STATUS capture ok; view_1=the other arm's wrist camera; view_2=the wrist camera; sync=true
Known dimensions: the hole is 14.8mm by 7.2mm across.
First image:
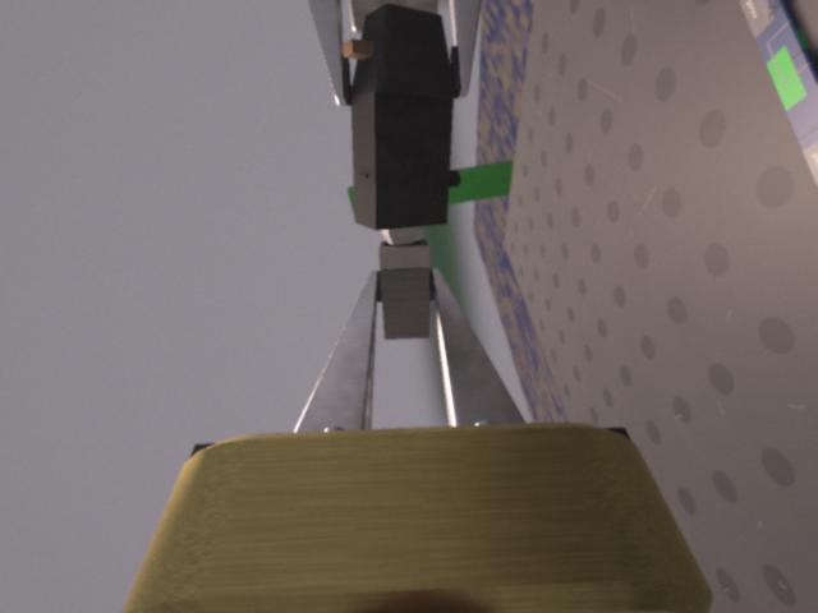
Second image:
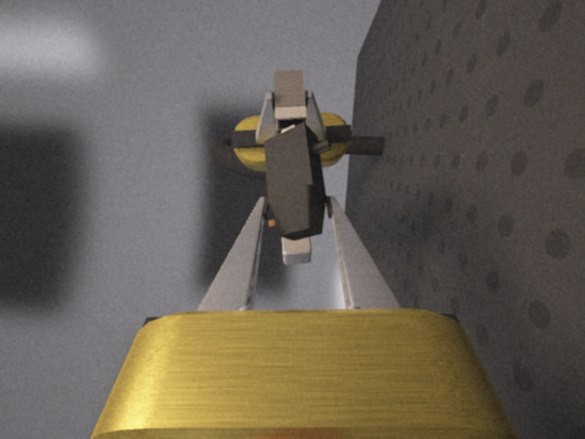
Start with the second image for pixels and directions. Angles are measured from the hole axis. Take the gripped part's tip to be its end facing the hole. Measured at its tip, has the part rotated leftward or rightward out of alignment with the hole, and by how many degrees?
Leftward, 3°
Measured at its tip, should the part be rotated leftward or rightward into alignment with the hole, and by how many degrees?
Rightward, 3°
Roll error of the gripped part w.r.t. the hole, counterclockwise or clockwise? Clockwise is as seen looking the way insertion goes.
Counterclockwise
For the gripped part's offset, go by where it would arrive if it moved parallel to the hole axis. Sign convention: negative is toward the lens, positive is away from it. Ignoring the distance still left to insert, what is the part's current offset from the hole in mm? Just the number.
3.7
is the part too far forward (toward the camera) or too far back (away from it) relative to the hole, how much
too far back, 3.7 mm
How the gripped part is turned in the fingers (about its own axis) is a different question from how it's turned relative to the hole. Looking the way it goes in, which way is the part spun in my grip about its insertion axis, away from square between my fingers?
Counterclockwise
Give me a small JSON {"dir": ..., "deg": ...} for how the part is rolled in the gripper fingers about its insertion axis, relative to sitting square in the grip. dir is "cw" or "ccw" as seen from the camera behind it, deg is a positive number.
{"dir": "ccw", "deg": 30}
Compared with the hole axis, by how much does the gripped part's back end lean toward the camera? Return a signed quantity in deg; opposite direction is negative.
0
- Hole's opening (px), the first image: (403, 243)
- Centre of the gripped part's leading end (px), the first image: (400, 242)
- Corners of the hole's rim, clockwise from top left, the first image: (384, 241), (422, 240), (423, 244), (384, 246)
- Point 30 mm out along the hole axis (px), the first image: (400, 160)
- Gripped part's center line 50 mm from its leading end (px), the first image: (402, 91)
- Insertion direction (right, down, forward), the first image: [0.03, 0.93, 0.37]
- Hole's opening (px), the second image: (291, 123)
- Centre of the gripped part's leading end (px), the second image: (289, 129)
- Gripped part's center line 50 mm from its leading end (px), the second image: (297, 200)
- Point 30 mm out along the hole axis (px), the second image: (293, 165)
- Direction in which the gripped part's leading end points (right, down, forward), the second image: [-0.09, -0.94, 0.34]
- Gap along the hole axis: 1.1 mm
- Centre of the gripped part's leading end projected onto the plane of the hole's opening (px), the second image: (289, 127)
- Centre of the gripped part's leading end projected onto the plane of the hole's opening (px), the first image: (400, 245)
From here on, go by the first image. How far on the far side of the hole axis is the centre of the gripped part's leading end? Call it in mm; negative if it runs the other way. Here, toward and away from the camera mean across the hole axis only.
-3.7
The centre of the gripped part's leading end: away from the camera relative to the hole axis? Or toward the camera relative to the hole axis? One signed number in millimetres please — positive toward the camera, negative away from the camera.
3.7
